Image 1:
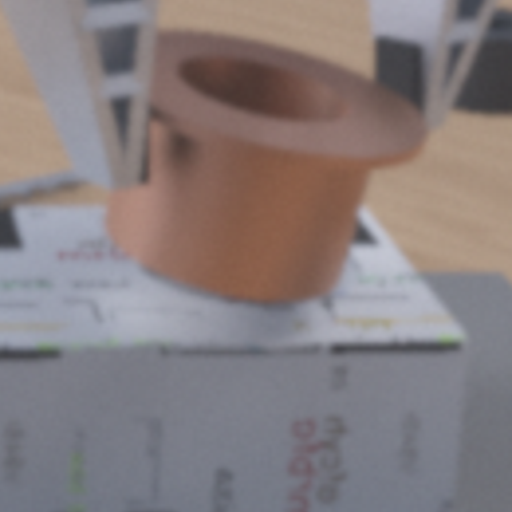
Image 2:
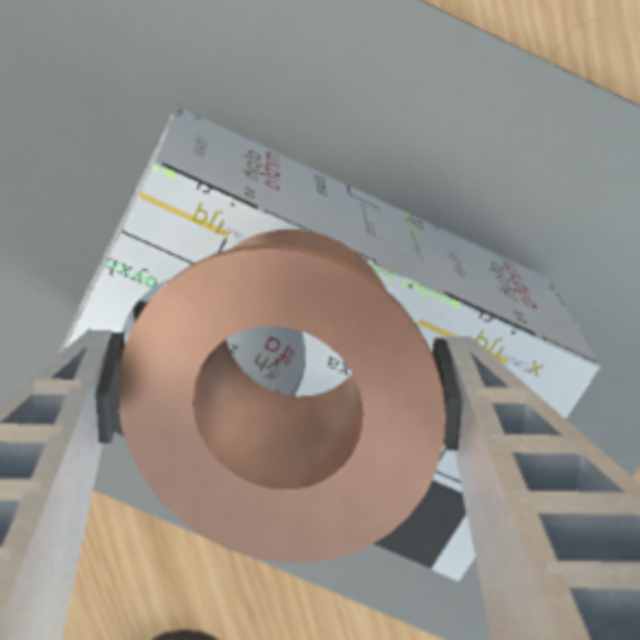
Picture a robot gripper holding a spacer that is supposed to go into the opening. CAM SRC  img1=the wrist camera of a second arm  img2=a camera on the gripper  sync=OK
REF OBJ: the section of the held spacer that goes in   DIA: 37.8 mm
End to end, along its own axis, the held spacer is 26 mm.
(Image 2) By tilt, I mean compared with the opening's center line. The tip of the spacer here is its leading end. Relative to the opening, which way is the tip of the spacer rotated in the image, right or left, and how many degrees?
Right, 7 degrees

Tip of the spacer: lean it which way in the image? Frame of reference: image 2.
Left

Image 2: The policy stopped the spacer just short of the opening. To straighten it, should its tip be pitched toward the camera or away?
Its tip should be pitched toward the camera.

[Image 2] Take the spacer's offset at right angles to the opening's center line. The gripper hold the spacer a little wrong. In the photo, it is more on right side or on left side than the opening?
Right side

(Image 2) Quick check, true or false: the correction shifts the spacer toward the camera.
False

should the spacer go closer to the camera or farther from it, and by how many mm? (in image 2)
farther from the camera, 14.4 mm
